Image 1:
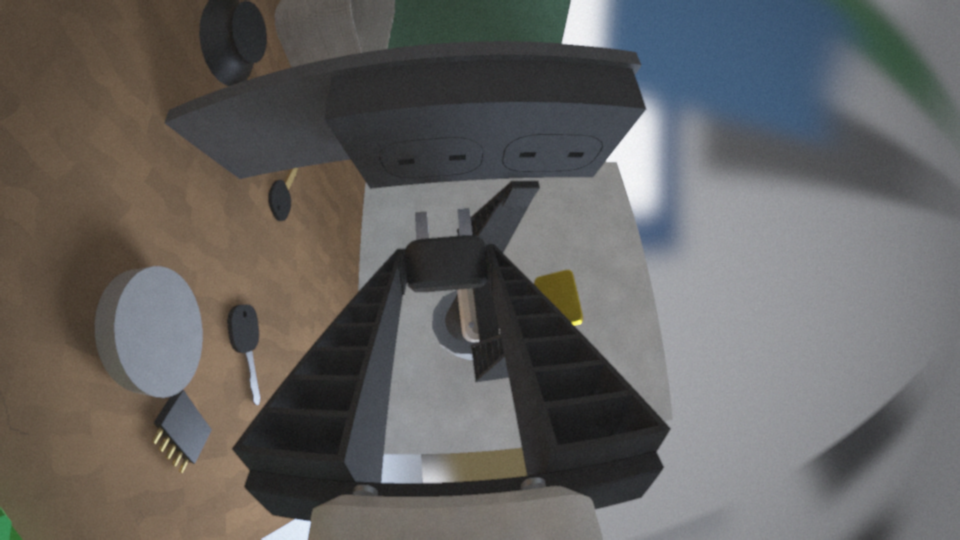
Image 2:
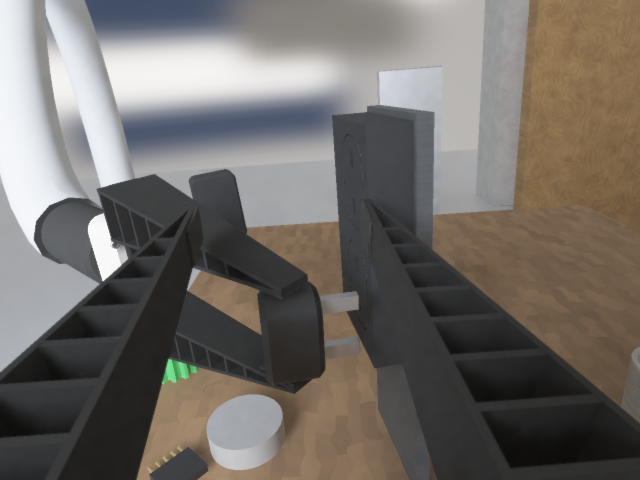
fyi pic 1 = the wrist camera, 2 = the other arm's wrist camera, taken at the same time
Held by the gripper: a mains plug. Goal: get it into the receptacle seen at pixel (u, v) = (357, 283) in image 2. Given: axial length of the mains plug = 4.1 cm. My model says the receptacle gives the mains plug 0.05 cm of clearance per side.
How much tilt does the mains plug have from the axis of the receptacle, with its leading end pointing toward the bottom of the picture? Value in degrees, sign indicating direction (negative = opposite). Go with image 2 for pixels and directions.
1

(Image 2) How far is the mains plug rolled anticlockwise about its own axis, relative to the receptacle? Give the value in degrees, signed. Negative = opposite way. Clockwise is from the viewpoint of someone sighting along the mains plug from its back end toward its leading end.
-2

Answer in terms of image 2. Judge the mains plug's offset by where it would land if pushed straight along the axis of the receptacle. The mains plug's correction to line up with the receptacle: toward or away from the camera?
Away

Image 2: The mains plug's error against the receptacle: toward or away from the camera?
Toward

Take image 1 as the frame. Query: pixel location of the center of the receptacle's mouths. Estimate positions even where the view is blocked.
[431, 159]

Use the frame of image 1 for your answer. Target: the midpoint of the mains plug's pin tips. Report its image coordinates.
[442, 210]

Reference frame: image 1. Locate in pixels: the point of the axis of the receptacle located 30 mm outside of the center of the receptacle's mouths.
[434, 226]

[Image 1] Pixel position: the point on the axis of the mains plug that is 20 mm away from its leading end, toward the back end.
[444, 248]

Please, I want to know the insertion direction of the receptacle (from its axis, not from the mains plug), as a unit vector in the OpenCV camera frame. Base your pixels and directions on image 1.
[-0.07, -0.99, 0.15]

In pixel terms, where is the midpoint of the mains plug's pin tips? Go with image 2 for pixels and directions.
[358, 323]

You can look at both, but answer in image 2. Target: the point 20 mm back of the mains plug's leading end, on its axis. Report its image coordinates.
[311, 329]

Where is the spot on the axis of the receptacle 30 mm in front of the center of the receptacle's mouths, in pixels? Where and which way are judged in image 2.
[299, 292]

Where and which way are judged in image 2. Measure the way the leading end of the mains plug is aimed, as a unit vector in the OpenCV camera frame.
[0.98, -0.11, 0.15]

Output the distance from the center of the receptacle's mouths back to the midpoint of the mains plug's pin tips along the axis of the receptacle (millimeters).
10.0

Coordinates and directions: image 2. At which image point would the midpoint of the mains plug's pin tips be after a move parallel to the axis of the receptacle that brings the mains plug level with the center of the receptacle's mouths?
[381, 319]

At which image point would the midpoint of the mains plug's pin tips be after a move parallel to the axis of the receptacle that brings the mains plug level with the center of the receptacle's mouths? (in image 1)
[441, 193]
